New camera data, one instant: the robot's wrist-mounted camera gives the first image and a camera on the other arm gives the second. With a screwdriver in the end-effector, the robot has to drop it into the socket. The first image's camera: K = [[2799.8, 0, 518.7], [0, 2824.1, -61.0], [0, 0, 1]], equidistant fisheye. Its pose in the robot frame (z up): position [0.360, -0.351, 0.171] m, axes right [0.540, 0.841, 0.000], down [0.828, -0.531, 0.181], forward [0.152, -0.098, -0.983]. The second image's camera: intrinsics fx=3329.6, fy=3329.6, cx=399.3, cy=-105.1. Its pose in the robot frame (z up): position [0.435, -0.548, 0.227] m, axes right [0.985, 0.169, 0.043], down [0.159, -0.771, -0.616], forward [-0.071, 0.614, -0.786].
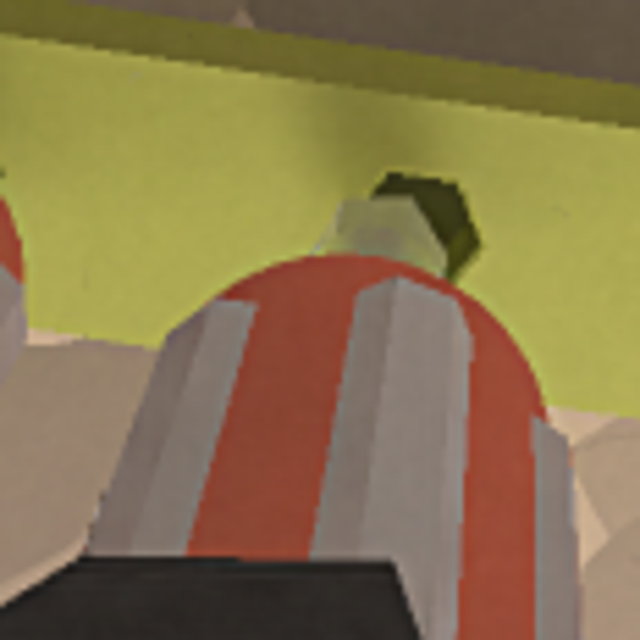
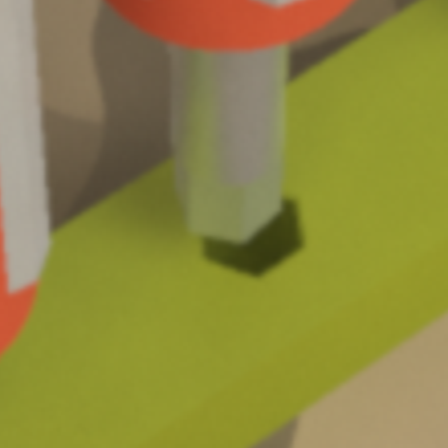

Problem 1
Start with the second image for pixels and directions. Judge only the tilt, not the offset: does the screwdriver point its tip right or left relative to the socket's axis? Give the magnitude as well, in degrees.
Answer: 0°
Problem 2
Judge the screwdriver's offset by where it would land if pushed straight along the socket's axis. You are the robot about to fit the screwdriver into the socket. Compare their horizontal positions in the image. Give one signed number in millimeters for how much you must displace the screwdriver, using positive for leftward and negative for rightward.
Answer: -2.0 mm
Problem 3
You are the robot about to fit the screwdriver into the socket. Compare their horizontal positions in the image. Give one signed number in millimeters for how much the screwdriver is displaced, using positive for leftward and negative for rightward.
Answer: +2.0 mm
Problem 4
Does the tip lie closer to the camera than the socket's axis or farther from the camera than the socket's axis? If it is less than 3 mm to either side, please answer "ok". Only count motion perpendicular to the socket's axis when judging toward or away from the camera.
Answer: ok
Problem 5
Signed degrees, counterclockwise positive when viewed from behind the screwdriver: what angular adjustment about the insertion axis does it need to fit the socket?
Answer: -8
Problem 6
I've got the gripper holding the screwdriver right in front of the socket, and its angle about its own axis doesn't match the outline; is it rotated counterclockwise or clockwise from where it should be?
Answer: It's rotated 8° counterclockwise from where it should be.
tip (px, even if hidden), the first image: [379, 252]
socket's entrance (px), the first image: [414, 234]
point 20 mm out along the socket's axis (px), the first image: [403, 320]
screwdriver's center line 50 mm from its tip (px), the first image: [335, 518]
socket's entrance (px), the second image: [249, 227]
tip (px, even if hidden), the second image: [227, 202]
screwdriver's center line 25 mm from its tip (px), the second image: [228, 36]
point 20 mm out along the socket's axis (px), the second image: [251, 100]
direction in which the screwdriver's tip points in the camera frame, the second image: [-0.04, 0.62, 0.79]
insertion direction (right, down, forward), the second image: [-0.04, 0.62, 0.79]
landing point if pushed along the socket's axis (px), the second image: [227, 239]
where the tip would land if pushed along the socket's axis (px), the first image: [383, 227]
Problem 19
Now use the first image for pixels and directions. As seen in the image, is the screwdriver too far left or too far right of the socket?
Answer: Too far left
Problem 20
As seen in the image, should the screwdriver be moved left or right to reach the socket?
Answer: Right
